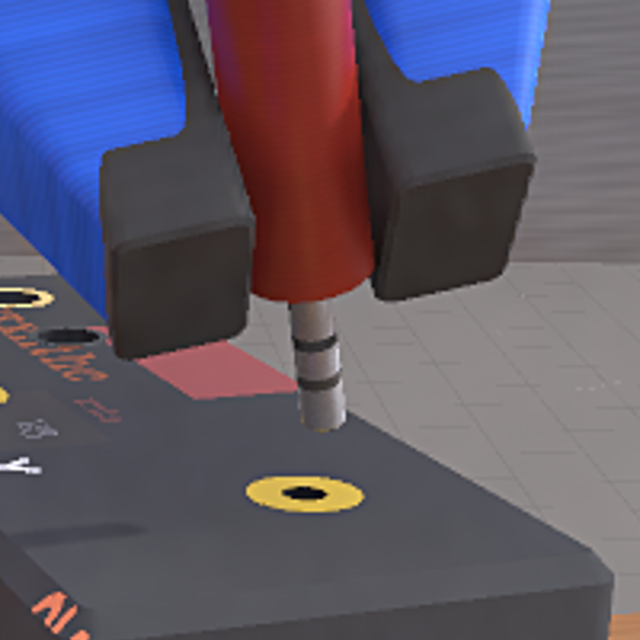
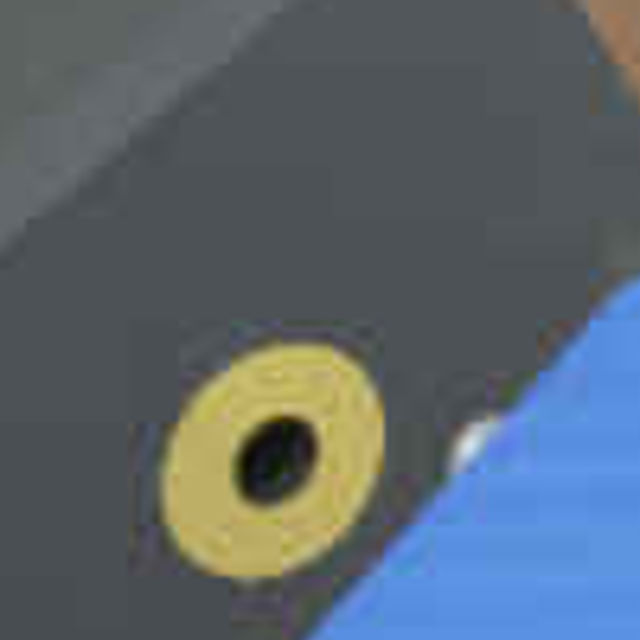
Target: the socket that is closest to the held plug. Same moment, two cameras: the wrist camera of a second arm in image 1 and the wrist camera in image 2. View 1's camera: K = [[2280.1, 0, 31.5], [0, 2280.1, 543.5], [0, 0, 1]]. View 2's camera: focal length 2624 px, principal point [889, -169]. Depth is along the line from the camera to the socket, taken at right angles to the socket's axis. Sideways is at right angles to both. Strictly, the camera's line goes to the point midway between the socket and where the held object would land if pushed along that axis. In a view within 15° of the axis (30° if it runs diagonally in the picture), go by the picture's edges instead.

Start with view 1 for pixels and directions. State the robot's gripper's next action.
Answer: Swing the held plug's tail end 8° right and 16° away from the camera, pivoting on its leading end. Shift the held plug 1.3 mm left and 4.7 mm away from the camera. Then guide it straight in.
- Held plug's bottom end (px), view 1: [324, 424]
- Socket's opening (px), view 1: [304, 493]
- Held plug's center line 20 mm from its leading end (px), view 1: [299, 199]
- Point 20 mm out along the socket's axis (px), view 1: [317, 256]
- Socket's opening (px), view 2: [276, 461]
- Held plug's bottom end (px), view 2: [470, 455]
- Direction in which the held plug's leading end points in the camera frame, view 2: [-0.83, -0.23, 0.51]
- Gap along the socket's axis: 7.4 mm
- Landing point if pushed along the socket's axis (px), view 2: [376, 394]
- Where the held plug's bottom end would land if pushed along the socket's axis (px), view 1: [318, 512]
